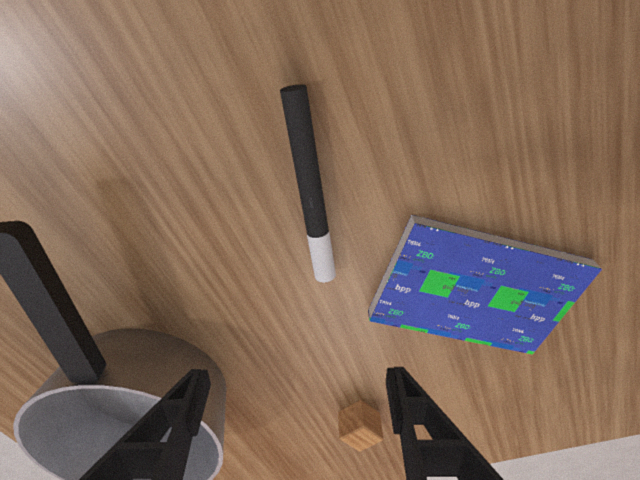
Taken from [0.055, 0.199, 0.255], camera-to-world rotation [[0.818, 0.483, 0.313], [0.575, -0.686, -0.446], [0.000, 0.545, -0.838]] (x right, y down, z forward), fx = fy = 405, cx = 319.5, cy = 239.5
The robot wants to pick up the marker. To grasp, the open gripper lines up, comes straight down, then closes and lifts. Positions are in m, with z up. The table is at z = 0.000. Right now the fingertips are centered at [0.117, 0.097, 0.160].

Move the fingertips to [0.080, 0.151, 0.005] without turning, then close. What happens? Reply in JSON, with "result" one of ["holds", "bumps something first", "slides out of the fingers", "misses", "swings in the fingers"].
{"result": "holds"}

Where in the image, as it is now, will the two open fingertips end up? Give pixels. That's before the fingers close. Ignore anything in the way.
[254, 86] and [361, 84]

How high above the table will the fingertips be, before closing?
0.005 m

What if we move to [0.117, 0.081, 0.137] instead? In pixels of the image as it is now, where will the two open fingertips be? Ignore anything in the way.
[205, 350] and [354, 348]

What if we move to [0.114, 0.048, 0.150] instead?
[155, 415] and [302, 413]
